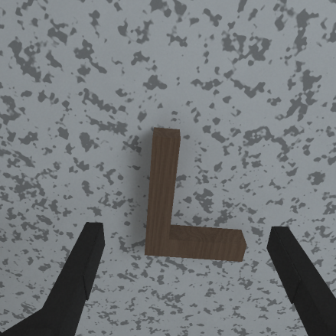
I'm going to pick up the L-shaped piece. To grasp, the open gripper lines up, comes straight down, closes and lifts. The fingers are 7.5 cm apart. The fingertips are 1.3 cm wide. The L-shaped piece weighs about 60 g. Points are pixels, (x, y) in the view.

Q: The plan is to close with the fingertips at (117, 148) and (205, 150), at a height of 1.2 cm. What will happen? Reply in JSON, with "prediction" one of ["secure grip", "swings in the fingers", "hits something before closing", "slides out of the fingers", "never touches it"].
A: {"prediction": "secure grip"}
